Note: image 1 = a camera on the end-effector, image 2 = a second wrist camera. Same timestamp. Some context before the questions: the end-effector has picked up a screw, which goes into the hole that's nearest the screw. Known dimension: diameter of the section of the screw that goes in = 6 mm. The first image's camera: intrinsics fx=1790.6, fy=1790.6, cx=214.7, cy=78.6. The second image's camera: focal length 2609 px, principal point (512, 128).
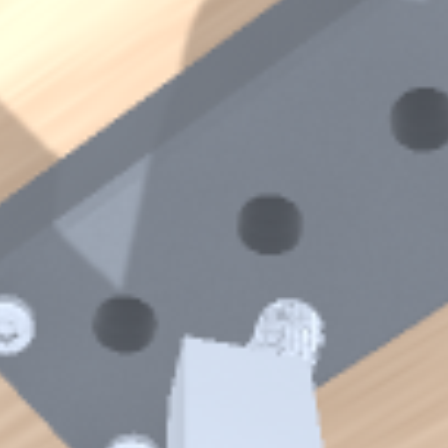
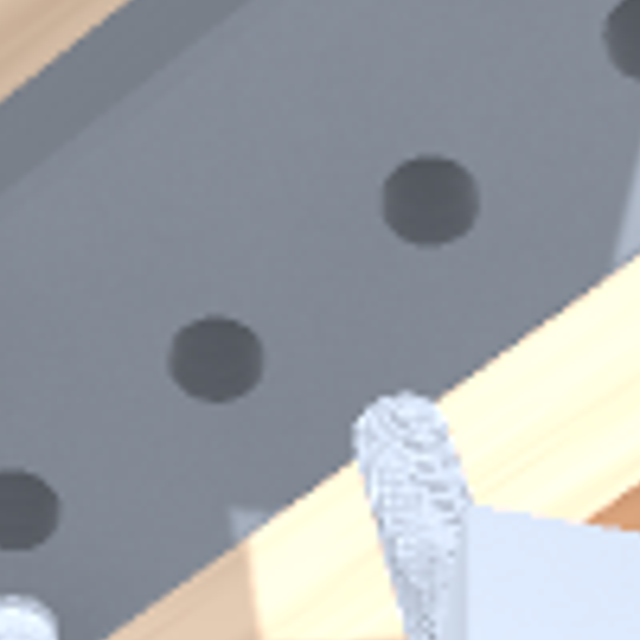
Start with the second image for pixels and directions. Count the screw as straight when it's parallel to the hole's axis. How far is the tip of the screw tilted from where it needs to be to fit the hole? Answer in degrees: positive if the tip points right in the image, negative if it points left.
-9°
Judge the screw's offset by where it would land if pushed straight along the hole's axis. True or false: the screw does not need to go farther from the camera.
True
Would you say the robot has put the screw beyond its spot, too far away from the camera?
Yes
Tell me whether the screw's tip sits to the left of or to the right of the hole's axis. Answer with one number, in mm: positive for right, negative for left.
-2.7
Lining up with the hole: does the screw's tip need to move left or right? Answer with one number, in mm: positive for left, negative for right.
-2.7
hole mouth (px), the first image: (270, 225)
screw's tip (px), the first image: (291, 328)
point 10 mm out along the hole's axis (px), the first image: (267, 271)
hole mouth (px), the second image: (430, 201)
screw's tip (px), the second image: (399, 433)
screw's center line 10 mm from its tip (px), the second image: (429, 531)
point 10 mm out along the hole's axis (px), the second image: (434, 272)
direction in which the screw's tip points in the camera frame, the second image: [-0.21, -0.45, 0.87]
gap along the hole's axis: 25.3 mm
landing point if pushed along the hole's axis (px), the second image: (392, 234)
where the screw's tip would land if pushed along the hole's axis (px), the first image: (296, 203)
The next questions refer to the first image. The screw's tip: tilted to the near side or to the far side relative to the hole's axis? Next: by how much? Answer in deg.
Hard to tell from this view: somewhere between 10° to the near side and 20° to the far side. A closer look or another angle would help.
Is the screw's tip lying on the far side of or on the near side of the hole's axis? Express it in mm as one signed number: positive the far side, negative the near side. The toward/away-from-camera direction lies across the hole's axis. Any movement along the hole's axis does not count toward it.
-2.6
